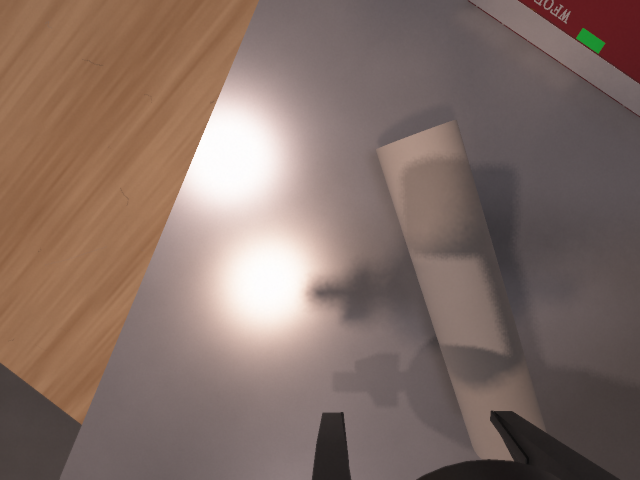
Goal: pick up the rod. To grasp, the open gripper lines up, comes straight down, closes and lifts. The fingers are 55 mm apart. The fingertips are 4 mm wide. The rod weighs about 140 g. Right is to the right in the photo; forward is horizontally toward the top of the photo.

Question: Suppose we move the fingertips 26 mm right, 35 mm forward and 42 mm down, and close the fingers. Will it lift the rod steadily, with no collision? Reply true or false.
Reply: true
